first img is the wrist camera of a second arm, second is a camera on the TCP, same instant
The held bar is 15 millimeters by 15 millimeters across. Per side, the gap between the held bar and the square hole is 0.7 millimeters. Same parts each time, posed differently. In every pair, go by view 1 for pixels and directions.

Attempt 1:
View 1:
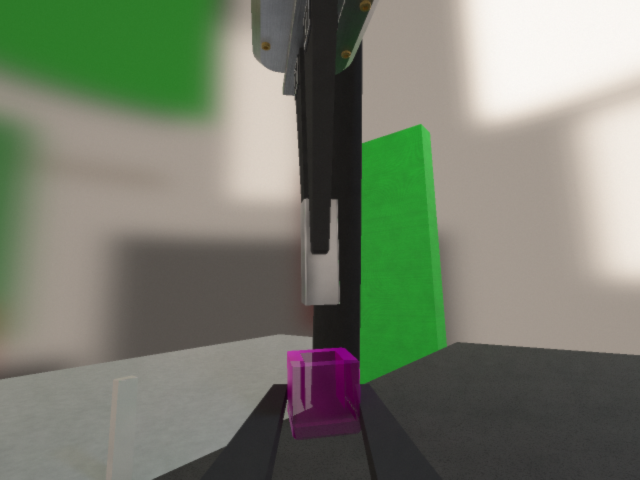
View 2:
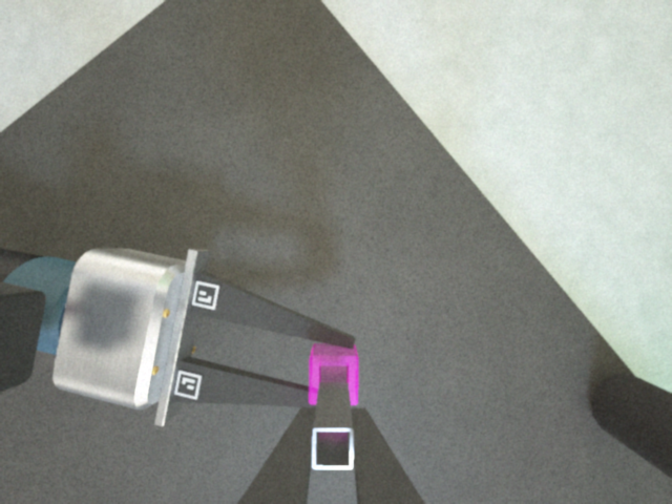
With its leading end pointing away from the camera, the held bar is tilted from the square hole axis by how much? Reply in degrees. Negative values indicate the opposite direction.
0

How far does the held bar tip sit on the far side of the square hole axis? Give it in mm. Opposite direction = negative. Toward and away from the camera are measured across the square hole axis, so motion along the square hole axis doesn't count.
0.0

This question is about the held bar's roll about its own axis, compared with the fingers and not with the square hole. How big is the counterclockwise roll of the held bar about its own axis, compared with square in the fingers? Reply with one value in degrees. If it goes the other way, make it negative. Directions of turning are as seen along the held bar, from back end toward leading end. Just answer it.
0

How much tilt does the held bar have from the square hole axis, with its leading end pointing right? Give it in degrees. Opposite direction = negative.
0

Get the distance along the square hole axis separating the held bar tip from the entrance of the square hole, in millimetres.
23.1 mm

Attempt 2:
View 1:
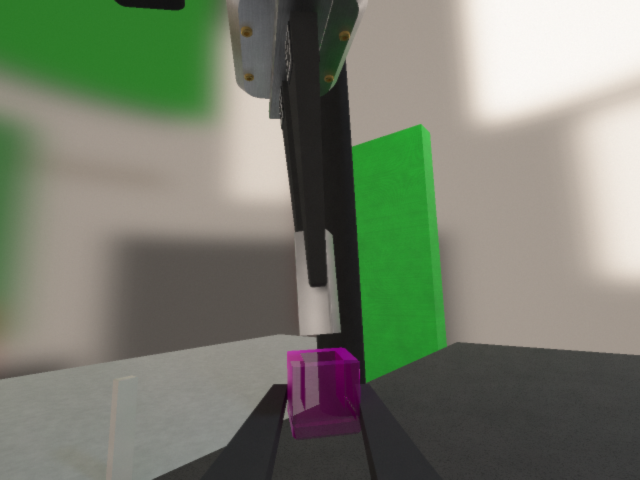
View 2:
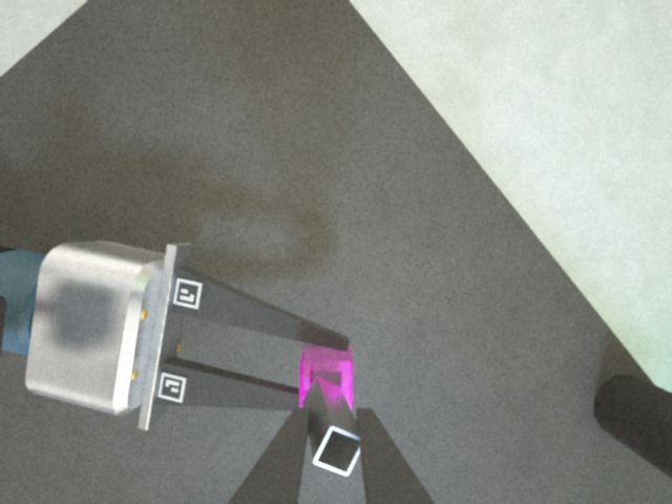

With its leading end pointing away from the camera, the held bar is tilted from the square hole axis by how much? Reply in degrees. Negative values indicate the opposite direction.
-10

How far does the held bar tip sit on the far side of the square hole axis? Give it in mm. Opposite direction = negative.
-1.7

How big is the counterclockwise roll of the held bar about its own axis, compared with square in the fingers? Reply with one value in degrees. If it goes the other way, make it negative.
-27

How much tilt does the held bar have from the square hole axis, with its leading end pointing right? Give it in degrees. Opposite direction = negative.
3

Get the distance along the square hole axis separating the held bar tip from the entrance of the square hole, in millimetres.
9.9 mm

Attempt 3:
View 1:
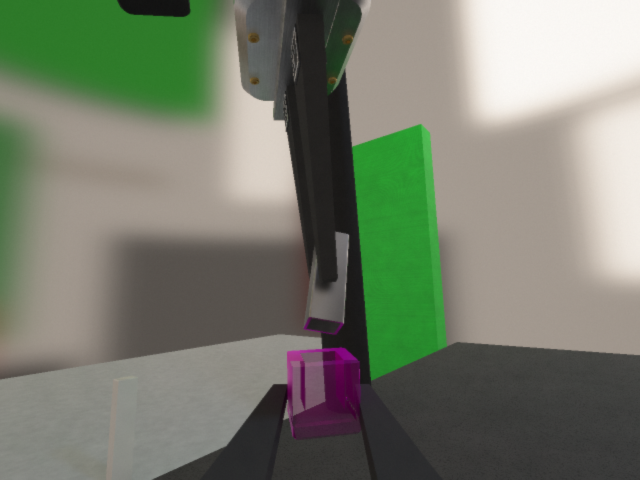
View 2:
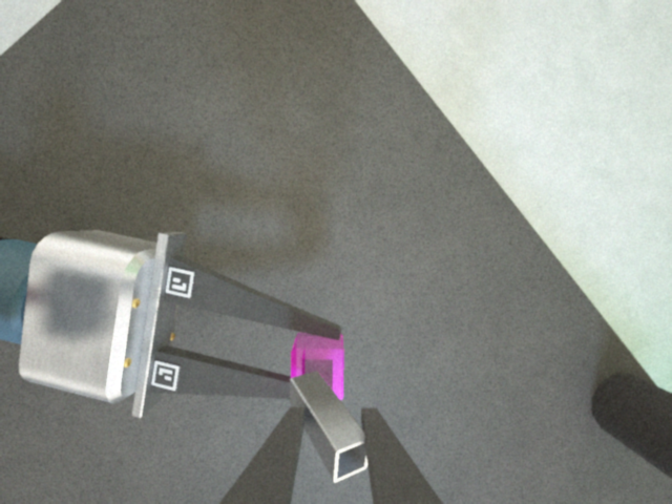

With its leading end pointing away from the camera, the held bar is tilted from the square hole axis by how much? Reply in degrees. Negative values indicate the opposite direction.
-31

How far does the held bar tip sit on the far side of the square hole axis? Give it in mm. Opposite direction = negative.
-5.4

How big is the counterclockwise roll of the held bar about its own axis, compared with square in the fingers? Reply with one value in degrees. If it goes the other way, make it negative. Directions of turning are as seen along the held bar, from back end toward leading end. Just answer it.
-3

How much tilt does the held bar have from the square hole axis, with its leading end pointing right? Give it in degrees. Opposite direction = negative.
-6

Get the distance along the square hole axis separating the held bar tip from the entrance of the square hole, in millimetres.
13.8 mm

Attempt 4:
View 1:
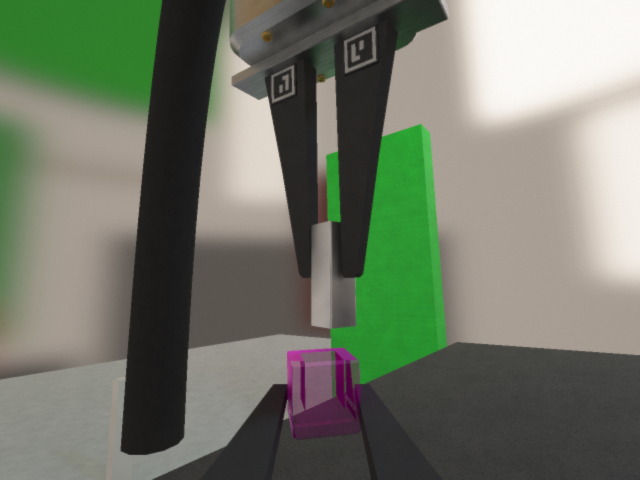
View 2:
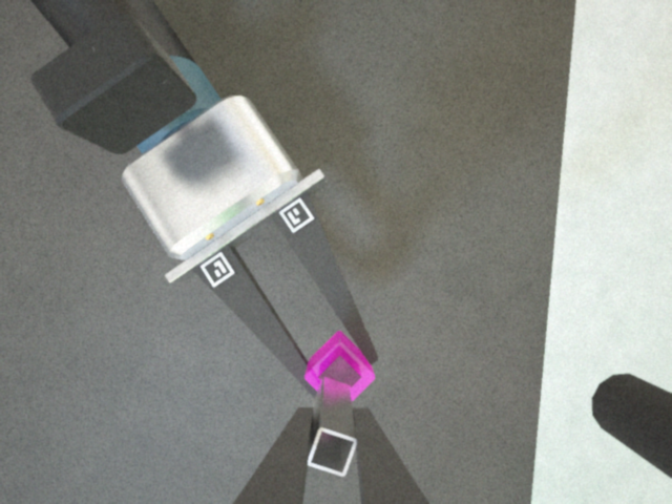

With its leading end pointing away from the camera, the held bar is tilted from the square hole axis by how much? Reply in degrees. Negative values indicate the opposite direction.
-2

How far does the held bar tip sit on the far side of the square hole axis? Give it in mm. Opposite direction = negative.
1.1

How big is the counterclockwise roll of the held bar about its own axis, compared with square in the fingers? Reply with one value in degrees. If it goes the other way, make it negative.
-19

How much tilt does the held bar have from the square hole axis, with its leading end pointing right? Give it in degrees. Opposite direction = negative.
-1

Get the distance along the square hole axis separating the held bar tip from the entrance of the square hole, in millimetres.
12.9 mm
